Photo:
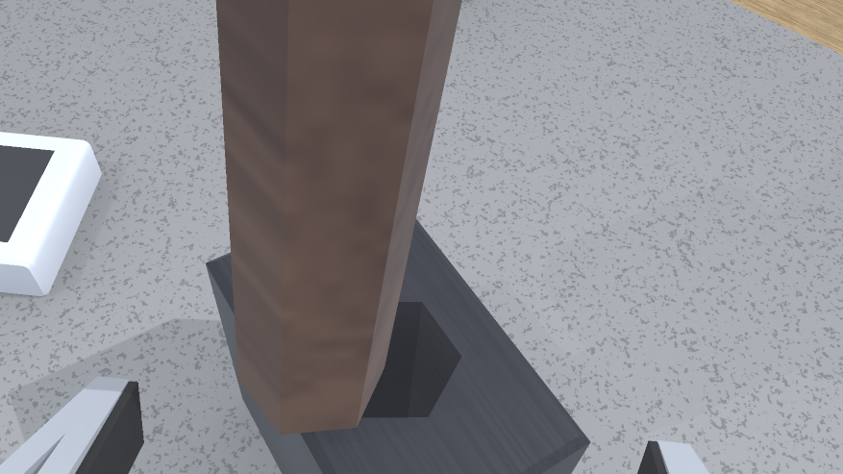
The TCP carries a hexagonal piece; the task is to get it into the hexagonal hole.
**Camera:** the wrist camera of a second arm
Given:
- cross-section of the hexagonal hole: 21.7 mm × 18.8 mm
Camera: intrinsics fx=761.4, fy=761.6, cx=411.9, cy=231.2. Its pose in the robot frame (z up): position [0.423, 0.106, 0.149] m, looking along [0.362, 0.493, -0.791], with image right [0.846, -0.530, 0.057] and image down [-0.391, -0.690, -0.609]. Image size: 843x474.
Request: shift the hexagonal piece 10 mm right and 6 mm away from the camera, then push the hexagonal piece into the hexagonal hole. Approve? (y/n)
No. Swing the hexagonal piece's top 5° left and 4° towards the camera, pivoting on its tip. Twist it 7° clockwise, as seen from its top. Then make that move, and slide it straight in.
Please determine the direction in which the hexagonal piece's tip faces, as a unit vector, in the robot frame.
[-0.11, -0.02, -0.99]
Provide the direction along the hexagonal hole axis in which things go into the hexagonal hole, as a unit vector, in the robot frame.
[0.00, 0.00, -1.00]
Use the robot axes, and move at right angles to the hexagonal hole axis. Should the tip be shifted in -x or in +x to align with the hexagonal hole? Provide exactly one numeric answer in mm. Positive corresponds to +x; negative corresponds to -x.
12
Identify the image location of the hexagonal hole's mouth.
[387, 356]
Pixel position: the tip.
[312, 373]
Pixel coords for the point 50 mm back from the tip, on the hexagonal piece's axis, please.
[338, 60]
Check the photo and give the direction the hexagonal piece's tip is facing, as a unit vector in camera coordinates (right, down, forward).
[-0.14, 0.66, 0.74]
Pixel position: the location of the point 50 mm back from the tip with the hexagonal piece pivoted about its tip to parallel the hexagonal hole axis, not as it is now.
[283, 84]
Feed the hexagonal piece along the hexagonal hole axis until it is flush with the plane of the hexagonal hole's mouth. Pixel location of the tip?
[315, 396]
